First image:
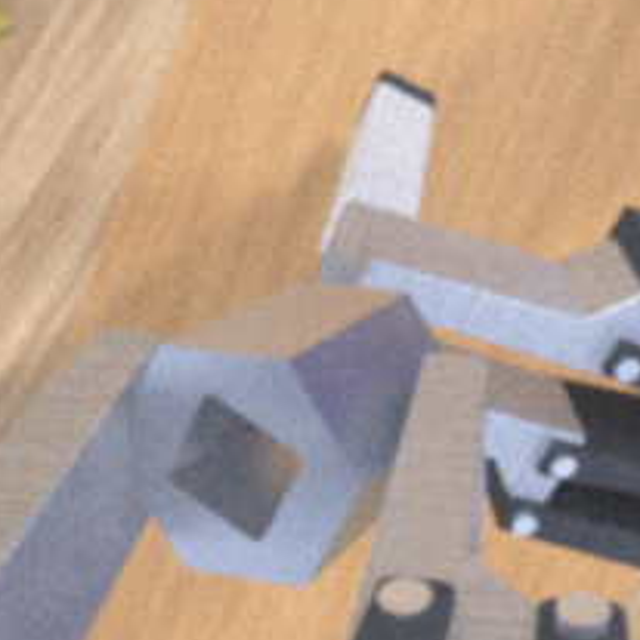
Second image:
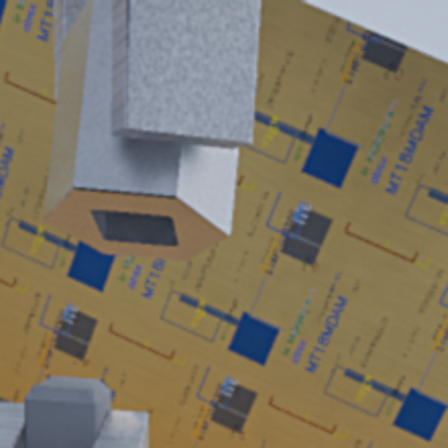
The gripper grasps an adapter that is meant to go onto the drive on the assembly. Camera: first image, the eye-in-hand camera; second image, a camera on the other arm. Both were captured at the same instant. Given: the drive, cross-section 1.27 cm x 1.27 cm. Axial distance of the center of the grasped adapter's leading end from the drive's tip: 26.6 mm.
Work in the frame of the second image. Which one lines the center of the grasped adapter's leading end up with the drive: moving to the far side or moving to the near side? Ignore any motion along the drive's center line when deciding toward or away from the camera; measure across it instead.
Far side

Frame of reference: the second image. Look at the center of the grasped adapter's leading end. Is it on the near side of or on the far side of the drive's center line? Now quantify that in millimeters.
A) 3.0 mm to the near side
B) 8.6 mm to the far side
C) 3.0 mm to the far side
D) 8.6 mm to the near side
A

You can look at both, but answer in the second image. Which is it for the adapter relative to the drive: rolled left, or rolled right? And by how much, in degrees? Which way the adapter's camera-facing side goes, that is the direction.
0°

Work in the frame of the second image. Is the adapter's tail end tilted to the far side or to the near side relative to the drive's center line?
Far side

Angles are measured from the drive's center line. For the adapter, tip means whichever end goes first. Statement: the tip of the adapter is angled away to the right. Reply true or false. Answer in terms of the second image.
false

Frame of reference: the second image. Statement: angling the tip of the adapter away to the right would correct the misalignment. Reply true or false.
true
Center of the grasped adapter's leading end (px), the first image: [359, 385]
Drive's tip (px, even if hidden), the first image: [341, 351]
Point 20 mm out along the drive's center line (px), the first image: [325, 419]
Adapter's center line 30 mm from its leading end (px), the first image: [238, 465]
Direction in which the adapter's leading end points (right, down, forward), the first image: [0.29, -0.36, 0.89]
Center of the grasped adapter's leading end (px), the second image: [136, 228]
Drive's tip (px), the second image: [69, 382]
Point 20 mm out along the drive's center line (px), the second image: [69, 265]
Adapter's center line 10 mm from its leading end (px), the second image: [142, 170]
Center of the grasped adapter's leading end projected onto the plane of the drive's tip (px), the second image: [132, 388]
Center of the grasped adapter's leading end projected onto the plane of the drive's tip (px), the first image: [377, 295]

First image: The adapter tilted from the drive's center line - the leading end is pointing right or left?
Right
